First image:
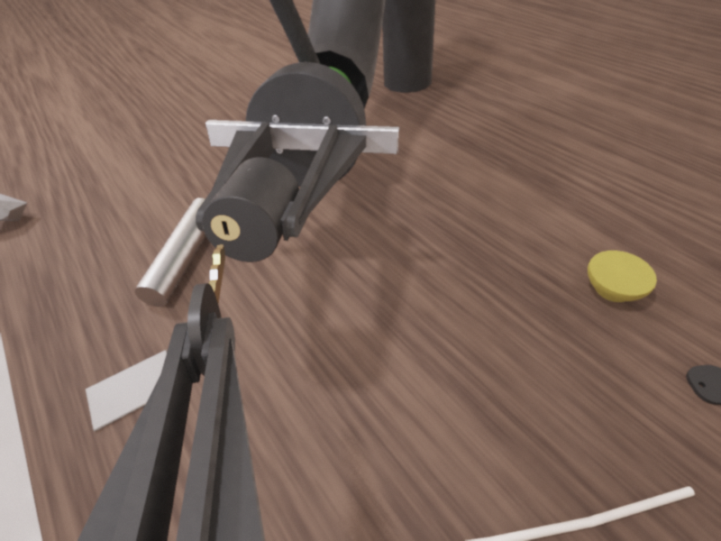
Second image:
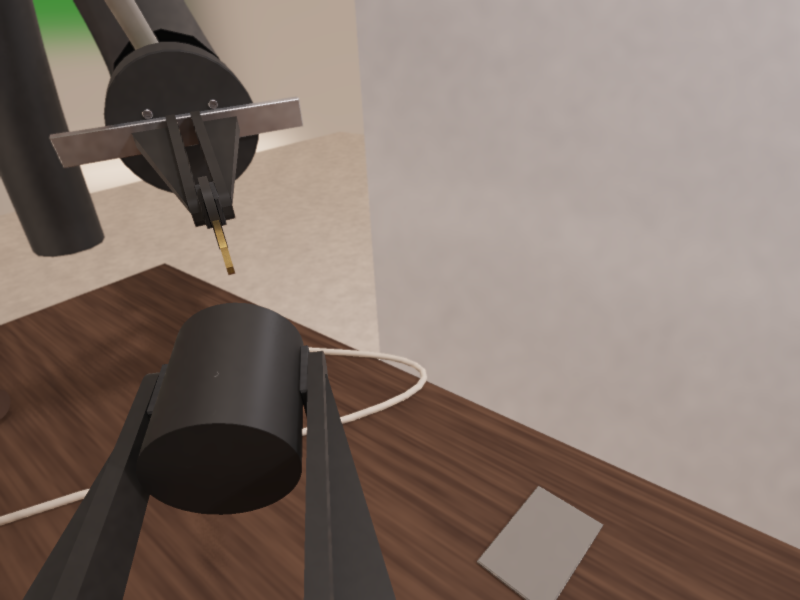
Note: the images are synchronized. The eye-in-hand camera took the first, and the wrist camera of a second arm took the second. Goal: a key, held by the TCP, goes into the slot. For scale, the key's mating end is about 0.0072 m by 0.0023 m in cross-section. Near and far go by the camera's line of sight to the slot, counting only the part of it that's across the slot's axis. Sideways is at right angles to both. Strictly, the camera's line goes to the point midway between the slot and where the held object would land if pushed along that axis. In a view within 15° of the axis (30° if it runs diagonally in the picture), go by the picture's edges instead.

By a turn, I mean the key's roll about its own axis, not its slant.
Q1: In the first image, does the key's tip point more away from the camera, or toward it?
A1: Away
